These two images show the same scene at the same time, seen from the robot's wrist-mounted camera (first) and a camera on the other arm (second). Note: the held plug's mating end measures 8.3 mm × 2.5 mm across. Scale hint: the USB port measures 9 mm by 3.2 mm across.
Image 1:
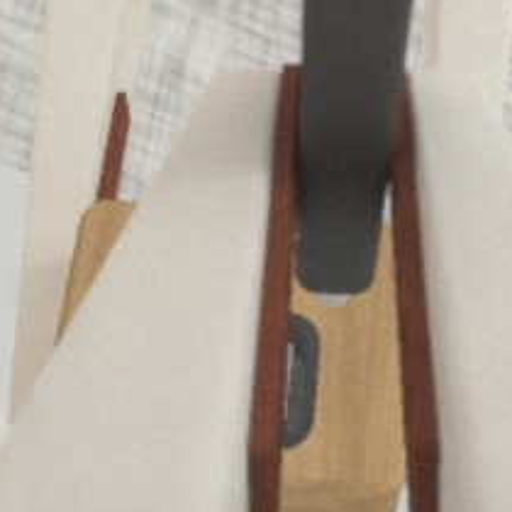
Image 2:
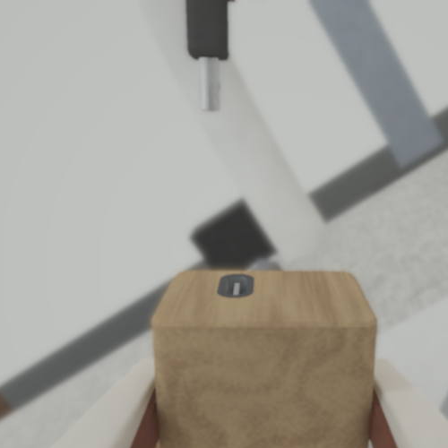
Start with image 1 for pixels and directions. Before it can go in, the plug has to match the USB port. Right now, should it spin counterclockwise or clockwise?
clockwise

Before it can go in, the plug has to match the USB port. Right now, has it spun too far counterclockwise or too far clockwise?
counterclockwise

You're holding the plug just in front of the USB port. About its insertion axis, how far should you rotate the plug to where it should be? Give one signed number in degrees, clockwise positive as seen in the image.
+3°

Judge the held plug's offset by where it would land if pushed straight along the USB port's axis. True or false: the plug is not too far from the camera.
False

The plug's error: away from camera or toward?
Away from the camera.

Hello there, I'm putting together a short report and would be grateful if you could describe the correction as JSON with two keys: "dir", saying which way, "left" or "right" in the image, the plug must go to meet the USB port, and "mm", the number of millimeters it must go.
{"dir": "left", "mm": 3}

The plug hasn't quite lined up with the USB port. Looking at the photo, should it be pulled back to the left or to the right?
It should be pulled back to the left.

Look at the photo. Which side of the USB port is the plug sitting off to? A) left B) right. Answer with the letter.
B
